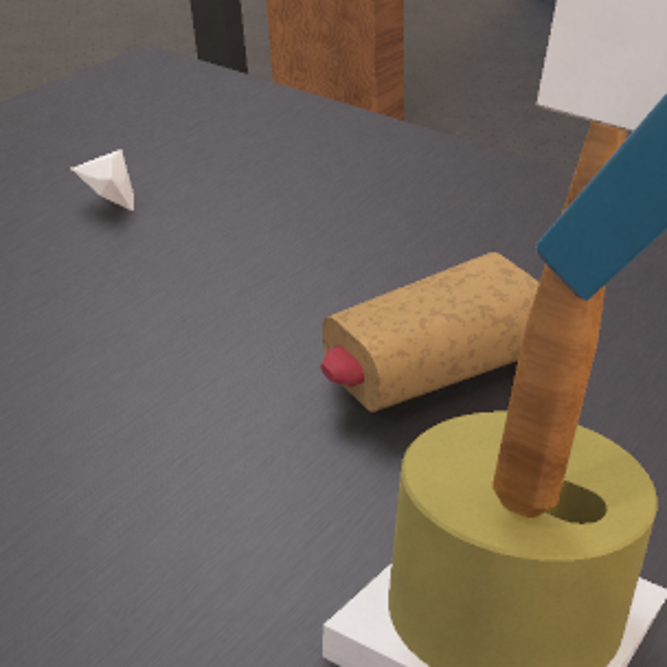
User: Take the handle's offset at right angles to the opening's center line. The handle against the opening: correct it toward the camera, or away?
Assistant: away
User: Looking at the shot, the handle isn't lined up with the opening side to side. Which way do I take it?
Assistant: Right
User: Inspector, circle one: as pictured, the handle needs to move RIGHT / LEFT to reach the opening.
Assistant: Right
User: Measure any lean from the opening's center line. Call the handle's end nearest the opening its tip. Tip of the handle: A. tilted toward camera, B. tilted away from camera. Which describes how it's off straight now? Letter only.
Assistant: A
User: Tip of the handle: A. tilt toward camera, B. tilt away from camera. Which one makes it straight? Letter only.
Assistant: B
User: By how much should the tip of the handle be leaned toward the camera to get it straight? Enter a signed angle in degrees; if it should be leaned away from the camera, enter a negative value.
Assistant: -6°
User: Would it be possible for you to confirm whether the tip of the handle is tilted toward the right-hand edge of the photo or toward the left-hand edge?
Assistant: It is tilted toward the left-hand edge.
